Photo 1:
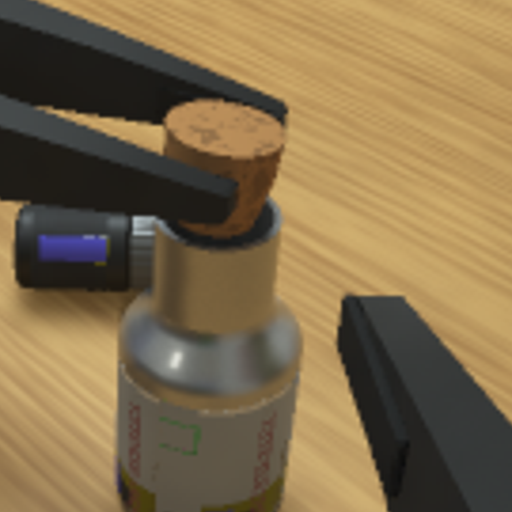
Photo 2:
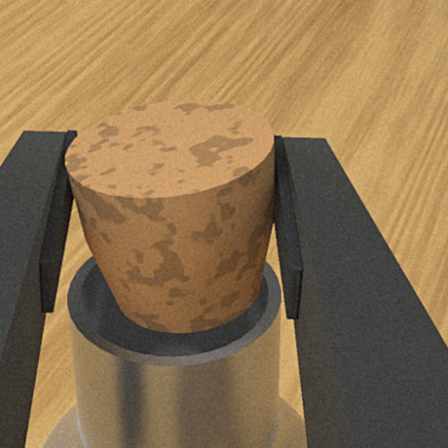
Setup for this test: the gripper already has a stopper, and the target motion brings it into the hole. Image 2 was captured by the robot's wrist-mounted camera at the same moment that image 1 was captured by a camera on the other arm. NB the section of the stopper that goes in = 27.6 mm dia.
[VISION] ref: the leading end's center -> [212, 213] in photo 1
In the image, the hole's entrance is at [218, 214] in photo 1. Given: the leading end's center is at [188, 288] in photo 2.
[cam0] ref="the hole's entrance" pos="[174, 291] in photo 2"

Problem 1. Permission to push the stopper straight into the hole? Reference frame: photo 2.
Not yet. Swing the stopper's top 5 deg right and 4 deg to the near side, pivoting on its leading end. Shift the stopper 2.2 mm left and 1.0 mm to the far side. Then slide it straight in.
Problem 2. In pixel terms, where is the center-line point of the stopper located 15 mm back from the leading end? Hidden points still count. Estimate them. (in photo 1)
[220, 161]
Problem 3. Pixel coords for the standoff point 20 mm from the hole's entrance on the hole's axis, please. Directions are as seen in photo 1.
[222, 146]
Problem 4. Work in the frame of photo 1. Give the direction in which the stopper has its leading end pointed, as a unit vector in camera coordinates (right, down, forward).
[-0.08, 0.84, 0.54]
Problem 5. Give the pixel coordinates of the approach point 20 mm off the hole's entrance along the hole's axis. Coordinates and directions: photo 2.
[170, 179]
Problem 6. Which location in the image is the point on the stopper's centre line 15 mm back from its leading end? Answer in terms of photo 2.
[176, 201]
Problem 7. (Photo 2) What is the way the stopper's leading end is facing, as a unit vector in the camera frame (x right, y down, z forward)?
[0.12, 0.90, 0.41]
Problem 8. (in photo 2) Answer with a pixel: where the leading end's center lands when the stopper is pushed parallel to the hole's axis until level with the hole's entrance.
[188, 295]
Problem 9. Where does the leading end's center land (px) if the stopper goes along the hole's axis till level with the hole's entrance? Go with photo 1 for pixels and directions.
[211, 218]
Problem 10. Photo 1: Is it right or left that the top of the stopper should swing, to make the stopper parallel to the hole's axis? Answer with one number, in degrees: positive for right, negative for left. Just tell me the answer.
-5
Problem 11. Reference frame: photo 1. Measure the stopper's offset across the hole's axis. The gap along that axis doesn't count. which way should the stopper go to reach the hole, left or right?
right
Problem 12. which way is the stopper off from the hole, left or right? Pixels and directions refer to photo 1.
left
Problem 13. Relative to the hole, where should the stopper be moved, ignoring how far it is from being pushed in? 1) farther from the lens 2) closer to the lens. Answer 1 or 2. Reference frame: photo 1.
1
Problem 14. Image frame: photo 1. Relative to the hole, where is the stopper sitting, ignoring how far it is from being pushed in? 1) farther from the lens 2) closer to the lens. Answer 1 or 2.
2
